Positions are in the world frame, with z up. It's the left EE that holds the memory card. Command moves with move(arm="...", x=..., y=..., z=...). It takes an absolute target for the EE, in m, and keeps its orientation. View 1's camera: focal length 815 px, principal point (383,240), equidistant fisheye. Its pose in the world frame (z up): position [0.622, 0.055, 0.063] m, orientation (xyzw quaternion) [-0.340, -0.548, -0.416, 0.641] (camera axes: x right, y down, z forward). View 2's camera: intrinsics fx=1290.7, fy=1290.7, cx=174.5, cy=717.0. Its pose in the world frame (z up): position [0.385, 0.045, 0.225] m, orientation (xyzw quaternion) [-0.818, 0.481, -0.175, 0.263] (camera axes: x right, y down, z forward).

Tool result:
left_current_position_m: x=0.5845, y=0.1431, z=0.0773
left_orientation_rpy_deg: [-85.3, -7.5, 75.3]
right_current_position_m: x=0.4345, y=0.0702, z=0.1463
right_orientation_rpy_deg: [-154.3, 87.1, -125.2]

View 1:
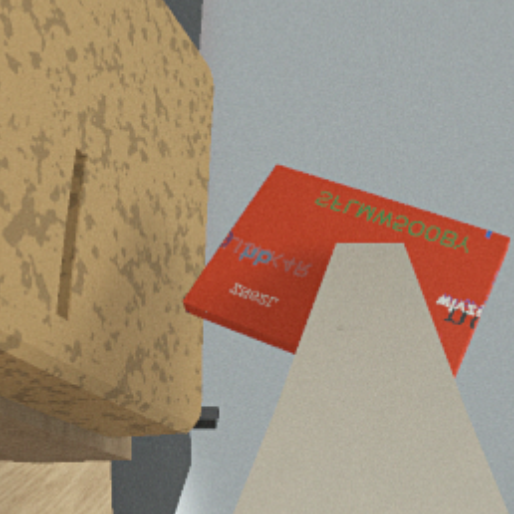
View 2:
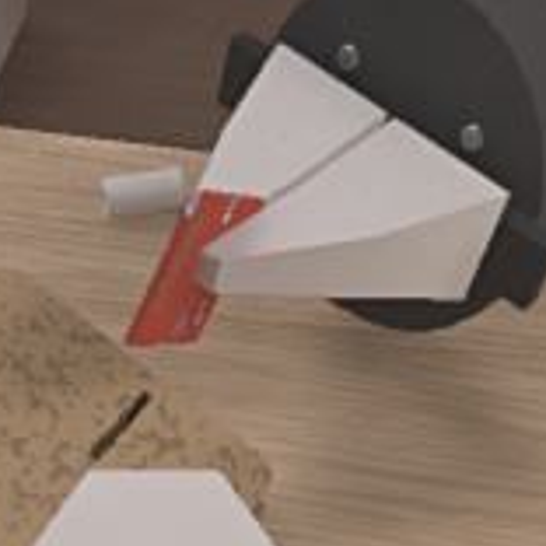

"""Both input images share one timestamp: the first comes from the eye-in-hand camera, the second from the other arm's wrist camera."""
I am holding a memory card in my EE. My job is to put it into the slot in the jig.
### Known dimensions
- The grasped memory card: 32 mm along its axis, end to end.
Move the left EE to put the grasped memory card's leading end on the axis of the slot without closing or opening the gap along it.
move(arm="left", x=0.5811, y=0.1415, z=0.0766)

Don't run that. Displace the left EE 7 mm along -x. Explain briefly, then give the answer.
Now at x=0.5845, y=0.1431, z=0.0773
Move by x=-0.0070, y=0.0000, z=0.0000
x: 0.5845 - 0.0070 = 0.5775
y: 0.1431 + 0.0000 = 0.1431
z: 0.0773 + 0.0000 = 0.0773
So: move(arm="left", x=0.5775, y=0.1431, z=0.0773)
